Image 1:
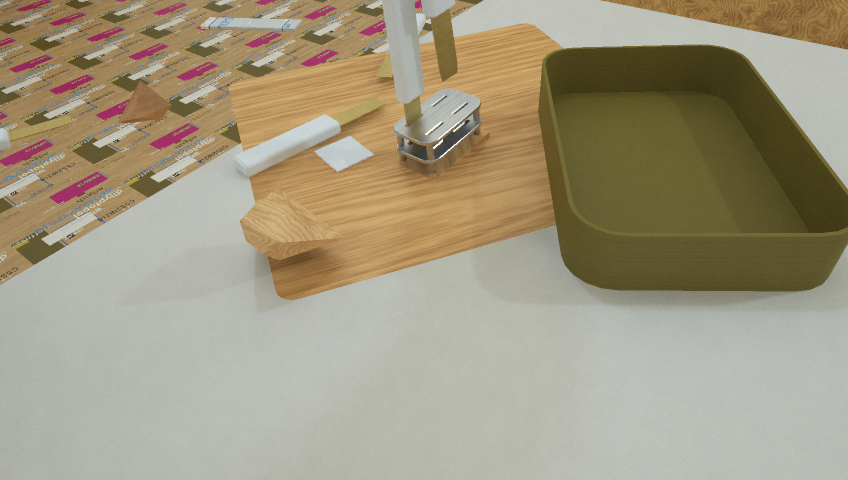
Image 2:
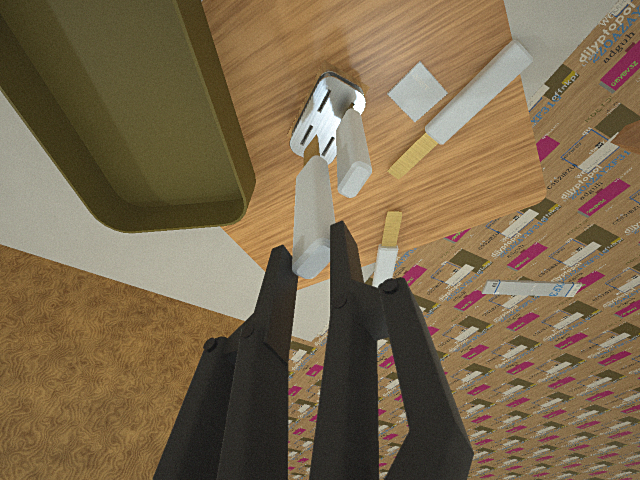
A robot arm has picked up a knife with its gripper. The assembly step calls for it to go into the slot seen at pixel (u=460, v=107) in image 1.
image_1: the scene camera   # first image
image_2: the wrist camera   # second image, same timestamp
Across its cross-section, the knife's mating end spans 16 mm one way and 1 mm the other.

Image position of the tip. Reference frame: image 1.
(449, 77)
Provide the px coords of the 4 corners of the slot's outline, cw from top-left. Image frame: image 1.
(452, 113), (466, 102), (468, 102), (454, 113)
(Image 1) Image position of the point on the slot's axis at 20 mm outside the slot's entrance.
(458, 83)
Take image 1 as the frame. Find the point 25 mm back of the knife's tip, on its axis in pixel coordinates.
(444, 44)
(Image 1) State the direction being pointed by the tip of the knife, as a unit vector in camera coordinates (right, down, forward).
[0.17, 0.67, 0.73]
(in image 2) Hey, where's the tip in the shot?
(310, 142)
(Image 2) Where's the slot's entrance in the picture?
(306, 135)
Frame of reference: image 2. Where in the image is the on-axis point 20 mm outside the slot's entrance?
(305, 145)
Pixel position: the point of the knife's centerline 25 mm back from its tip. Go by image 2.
(311, 155)
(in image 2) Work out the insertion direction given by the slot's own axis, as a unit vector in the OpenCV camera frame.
[0.02, -0.61, 0.79]
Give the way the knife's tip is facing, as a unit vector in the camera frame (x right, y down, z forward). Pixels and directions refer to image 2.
[-0.04, -0.57, 0.82]
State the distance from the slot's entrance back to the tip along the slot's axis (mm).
29
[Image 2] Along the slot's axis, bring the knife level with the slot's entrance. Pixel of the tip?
(312, 127)
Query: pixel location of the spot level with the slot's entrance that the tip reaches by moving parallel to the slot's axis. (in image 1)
(452, 112)
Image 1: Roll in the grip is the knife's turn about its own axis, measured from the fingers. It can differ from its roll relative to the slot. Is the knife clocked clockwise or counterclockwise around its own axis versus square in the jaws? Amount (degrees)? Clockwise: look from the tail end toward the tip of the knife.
25° counterclockwise
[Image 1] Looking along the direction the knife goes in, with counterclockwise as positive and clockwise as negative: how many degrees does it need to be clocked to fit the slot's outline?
9°
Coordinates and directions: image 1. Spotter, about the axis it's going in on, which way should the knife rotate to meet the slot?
Counterclockwise
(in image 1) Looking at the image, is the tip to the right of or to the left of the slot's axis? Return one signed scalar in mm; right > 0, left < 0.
-6
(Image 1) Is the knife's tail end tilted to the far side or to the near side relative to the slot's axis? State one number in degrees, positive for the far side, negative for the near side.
-2
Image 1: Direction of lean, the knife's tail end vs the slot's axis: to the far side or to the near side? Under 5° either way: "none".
none
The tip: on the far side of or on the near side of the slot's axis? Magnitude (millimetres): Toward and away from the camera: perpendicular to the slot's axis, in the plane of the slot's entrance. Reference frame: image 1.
6 mm to the near side
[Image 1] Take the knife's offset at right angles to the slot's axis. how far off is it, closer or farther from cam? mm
closer, 6 mm
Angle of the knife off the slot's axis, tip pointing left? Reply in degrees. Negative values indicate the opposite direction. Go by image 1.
-4
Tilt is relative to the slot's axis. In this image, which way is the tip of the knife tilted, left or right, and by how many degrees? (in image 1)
Right, 4 degrees
